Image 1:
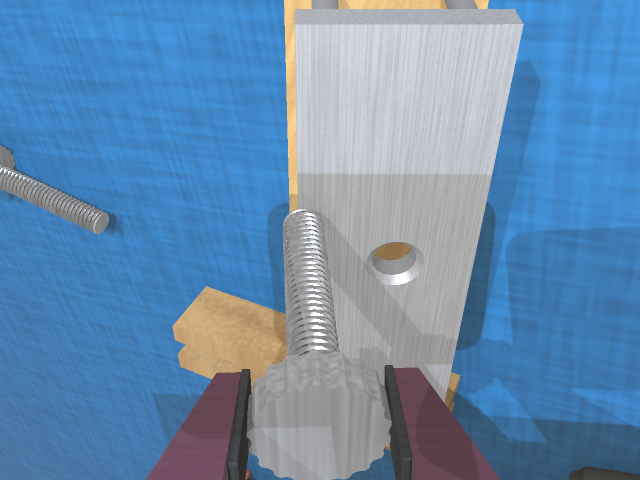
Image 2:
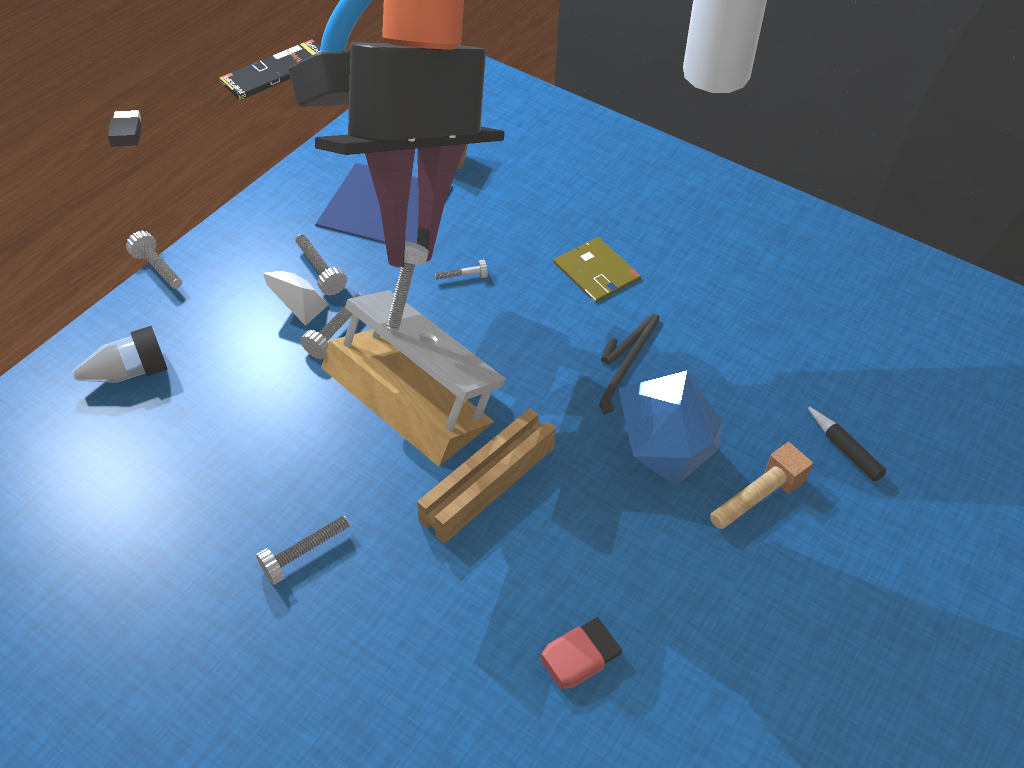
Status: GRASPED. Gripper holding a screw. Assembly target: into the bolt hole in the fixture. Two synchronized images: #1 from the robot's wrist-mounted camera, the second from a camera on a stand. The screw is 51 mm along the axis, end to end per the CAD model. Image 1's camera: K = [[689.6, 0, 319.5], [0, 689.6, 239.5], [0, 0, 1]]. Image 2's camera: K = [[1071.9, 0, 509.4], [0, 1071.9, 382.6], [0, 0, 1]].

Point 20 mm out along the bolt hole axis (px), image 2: (438, 310)
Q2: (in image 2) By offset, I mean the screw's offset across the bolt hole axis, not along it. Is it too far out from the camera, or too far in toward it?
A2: Too far in toward the camera, 7.5 mm.
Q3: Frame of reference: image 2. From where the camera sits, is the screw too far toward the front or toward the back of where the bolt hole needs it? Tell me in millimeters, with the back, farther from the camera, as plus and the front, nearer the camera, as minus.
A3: -7.5 mm
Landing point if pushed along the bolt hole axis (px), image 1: (303, 214)
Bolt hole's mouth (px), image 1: (394, 264)
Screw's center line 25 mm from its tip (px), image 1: (309, 308)
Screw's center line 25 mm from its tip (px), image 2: (402, 289)
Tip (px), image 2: (392, 327)
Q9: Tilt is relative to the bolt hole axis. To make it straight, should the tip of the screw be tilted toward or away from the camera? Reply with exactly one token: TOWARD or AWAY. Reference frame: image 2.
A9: AWAY
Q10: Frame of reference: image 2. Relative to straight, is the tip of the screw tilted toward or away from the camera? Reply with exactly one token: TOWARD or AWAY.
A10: TOWARD
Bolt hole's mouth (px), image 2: (428, 338)
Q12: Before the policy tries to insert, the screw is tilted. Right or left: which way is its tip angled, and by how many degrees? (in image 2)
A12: Right, 3.9 degrees
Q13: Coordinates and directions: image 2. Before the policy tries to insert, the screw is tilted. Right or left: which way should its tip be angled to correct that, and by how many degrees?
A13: Left, 3.9 degrees
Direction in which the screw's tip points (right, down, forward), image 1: [-0.06, -0.56, 0.82]
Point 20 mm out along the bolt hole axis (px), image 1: (406, 336)
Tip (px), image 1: (303, 224)
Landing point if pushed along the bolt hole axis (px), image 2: (391, 332)
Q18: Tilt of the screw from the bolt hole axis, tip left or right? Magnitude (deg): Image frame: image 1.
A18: 3.0 degrees left
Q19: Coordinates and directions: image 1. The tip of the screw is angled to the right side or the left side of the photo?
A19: It is angled to the left side.
